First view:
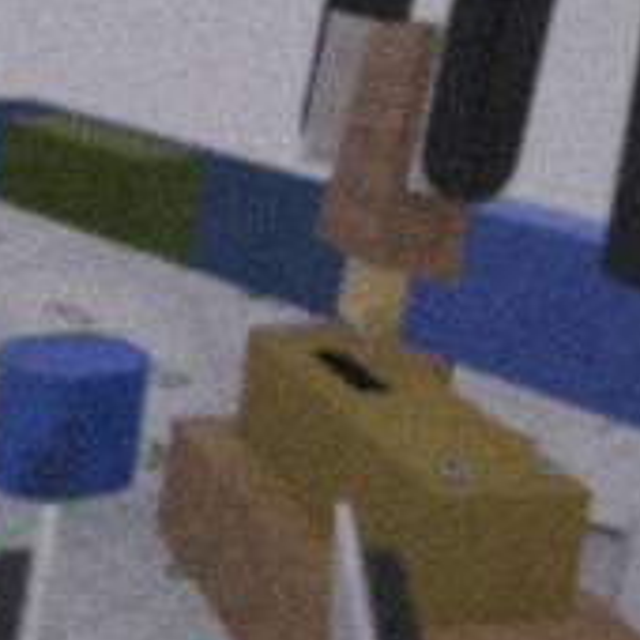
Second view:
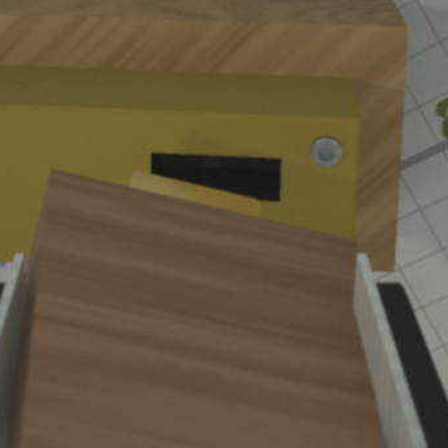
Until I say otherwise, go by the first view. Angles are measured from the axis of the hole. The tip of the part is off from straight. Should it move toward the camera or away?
away
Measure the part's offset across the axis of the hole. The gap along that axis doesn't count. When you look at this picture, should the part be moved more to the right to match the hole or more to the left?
left
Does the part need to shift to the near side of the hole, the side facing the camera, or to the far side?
far
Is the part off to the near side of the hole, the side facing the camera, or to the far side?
near
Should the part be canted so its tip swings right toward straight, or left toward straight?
Right
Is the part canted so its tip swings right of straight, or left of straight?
Left
